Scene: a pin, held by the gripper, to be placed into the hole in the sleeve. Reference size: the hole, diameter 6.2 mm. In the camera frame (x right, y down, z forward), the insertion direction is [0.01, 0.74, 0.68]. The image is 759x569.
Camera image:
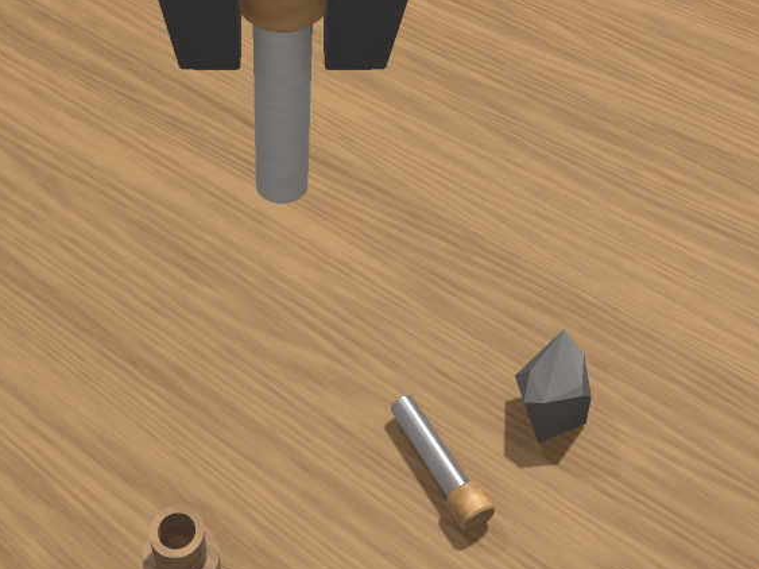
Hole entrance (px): (176,530)
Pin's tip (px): (281,186)
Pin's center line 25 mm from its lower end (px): (282,9)
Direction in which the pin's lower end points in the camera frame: [0.00, 0.74, 0.67]
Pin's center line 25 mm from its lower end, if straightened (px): (279,10)
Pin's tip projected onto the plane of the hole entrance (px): (286,513)
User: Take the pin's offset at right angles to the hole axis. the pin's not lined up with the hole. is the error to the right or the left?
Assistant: to the right
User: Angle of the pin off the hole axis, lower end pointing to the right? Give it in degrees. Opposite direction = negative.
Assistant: -1
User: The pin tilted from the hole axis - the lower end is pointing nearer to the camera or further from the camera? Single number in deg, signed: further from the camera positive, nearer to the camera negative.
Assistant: 0
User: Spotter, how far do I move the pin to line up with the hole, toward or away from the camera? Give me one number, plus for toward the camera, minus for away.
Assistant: +0.8 mm
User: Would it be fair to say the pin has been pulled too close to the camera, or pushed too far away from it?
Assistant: pushed
